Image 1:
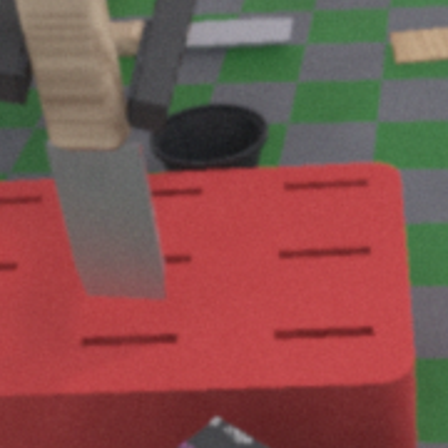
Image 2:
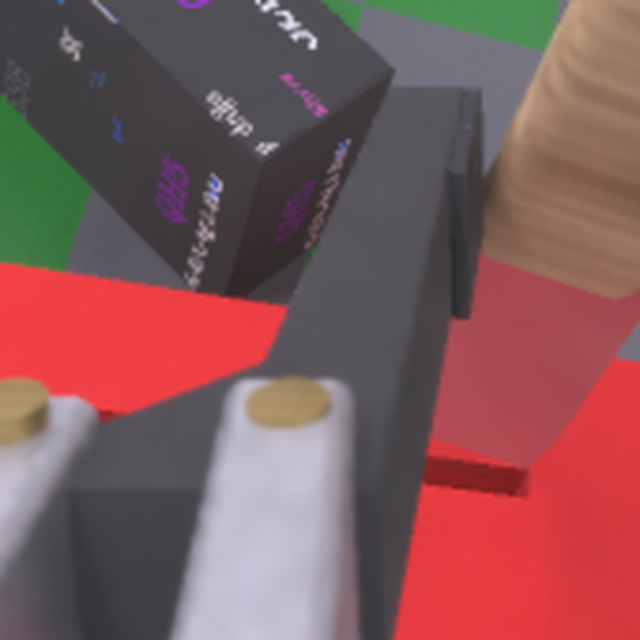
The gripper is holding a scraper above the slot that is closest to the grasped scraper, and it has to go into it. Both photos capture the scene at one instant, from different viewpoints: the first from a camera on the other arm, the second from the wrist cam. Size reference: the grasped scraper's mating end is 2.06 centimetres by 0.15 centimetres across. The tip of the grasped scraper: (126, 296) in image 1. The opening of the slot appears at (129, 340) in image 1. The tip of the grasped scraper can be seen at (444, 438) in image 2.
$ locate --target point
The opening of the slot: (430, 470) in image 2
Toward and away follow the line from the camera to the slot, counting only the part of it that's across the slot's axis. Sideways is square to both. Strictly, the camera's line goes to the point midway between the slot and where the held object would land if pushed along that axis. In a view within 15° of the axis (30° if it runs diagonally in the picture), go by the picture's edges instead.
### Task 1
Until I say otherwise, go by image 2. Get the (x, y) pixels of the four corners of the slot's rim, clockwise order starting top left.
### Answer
(331, 441), (529, 469), (528, 498), (327, 471)

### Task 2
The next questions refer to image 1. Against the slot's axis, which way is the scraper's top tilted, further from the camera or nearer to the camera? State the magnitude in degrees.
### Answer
0 deg

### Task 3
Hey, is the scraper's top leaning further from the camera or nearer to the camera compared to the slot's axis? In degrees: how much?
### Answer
0 deg

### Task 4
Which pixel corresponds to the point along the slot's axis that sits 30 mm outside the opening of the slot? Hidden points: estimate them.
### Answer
(107, 232)

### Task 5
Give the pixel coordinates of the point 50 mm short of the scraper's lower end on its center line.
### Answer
(83, 100)

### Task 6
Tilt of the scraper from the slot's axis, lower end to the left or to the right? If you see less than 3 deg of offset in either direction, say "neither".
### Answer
neither

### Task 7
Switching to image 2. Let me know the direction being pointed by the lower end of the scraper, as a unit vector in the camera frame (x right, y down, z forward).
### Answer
[-0.31, 0.61, 0.73]

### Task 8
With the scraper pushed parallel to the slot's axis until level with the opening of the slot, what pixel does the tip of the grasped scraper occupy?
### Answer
(420, 483)

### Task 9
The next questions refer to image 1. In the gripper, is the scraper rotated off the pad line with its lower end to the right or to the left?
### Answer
right

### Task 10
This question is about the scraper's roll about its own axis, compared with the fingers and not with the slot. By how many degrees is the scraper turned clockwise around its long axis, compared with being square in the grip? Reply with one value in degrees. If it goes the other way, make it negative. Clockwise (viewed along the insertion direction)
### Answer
11

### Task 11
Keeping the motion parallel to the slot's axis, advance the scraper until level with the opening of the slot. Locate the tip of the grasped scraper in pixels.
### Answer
(134, 335)

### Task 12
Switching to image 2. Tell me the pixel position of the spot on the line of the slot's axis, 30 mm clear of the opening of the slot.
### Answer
(498, 343)

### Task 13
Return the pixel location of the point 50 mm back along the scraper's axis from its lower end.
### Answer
(587, 187)

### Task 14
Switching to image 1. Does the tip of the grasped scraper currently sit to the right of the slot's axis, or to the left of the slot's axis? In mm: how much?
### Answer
right, 1 mm

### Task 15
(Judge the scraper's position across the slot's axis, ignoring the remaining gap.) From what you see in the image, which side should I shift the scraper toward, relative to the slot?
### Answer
The left

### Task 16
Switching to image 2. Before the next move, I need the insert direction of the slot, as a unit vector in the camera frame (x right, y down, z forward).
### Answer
[-0.29, 0.61, 0.73]

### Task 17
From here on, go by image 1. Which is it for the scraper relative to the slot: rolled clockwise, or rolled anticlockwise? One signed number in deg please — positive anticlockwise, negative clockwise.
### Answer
-10

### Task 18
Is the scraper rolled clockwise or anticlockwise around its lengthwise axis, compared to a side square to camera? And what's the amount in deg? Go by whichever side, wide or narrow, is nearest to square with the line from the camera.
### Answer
clockwise, 26 deg
